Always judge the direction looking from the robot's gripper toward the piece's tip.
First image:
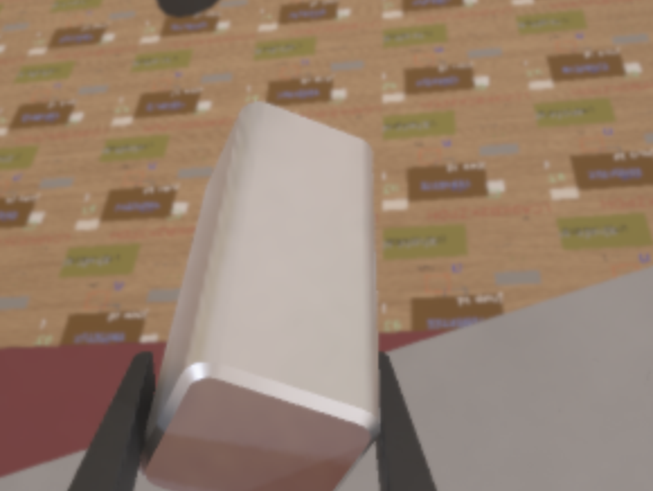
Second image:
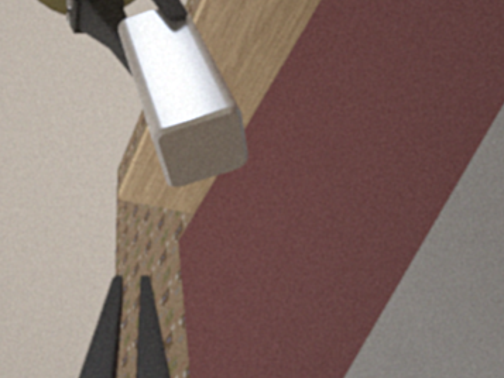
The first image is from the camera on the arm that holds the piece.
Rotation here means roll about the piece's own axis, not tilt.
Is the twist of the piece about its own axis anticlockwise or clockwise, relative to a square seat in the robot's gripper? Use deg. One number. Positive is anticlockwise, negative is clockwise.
-23
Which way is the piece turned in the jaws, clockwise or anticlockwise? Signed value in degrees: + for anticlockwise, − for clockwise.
-23
